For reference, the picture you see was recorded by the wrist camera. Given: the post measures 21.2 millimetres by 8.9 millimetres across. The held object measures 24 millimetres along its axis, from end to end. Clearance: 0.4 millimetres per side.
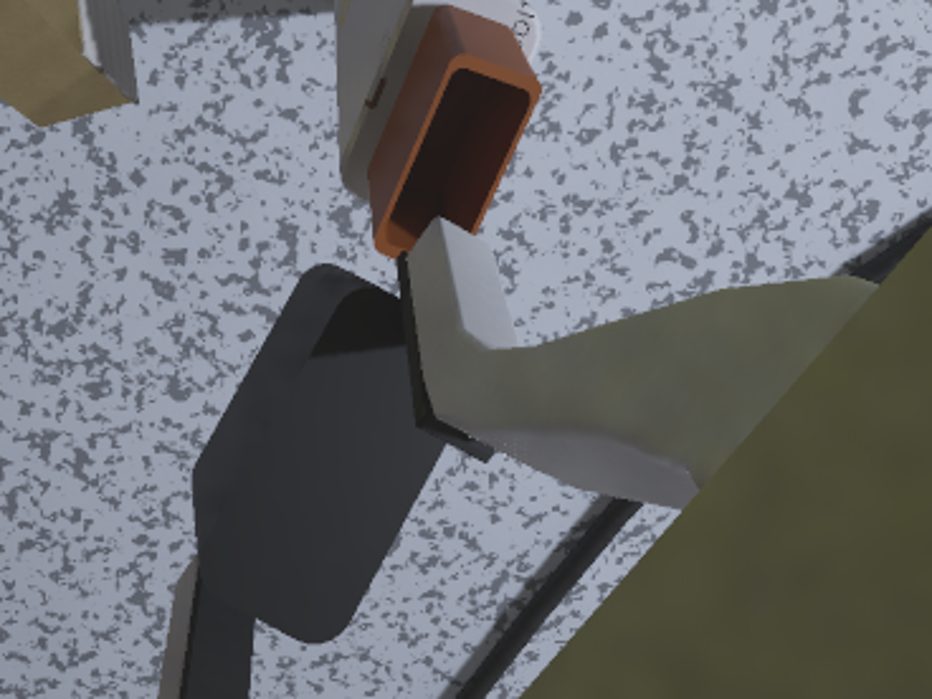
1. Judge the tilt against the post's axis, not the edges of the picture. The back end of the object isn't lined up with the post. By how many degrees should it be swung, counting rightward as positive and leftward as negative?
-10°
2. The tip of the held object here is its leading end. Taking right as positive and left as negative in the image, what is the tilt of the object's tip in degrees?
-10°
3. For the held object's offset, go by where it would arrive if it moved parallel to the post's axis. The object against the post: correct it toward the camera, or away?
toward the camera
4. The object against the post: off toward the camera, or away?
away
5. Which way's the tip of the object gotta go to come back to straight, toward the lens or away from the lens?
Toward
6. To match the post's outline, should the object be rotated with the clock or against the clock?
against
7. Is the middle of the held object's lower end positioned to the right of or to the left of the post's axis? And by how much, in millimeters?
Left, 15.7 mm
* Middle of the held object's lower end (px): (304, 401)
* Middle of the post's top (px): (455, 168)
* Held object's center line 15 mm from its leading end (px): (326, 437)
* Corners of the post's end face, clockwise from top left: (455, 49), (546, 82), (455, 279), (369, 250)
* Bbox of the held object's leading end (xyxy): [179, 251, 424, 552]
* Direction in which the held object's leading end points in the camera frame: [-0.13, 0.04, 0.99]
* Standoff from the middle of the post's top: 10.4 mm
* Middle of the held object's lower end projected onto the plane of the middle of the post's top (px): (305, 340)
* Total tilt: 24°
